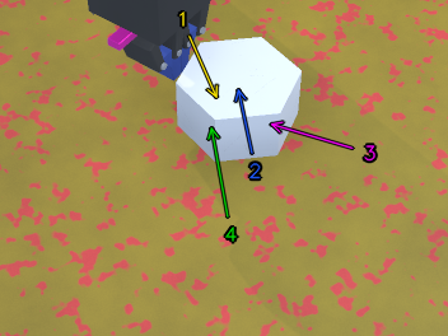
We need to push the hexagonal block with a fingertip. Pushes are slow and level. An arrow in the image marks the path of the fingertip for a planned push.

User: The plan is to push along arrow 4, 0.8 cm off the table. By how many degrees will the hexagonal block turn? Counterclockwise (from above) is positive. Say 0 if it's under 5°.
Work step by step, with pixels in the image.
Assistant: The push goes from (227, 216) to (211, 128).
In the image, it goes mostly up.
The center of mass is at (238, 98). Projected to the push's height, it's at (238, 109).
The push's line passes left of the center of mass.
Pushing up, left of the center of mass, turns it clockwise.
Answer: -29
